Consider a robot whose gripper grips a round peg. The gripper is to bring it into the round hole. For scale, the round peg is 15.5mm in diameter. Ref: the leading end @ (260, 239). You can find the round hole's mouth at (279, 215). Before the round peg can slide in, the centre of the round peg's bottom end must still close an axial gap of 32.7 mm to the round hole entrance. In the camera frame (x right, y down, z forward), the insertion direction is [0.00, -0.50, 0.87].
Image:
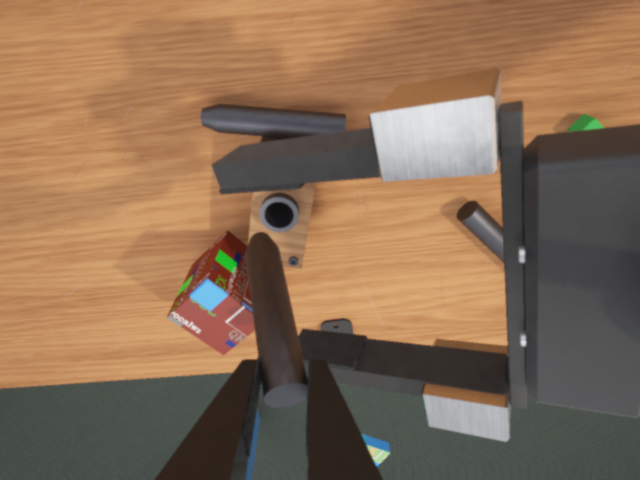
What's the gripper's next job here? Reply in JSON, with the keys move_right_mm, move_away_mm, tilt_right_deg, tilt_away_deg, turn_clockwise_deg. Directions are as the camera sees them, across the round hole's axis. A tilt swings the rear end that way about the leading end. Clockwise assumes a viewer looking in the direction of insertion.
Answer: {"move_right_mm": 6.5, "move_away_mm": 2.1, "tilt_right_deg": -15, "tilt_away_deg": -10, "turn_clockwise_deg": 0}
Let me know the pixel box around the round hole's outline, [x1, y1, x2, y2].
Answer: [264, 201, 293, 228]
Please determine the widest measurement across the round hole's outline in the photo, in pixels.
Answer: 30 px
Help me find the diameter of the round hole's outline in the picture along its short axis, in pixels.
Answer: 26 px
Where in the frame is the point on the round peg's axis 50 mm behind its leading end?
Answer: (275, 327)
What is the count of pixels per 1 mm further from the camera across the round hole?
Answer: 1.7
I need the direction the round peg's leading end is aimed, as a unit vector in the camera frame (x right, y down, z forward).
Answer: [-0.22, -0.66, 0.72]
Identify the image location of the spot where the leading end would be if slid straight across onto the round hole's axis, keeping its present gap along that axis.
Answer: (273, 246)
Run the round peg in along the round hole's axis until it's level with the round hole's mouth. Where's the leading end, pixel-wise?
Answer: (267, 209)
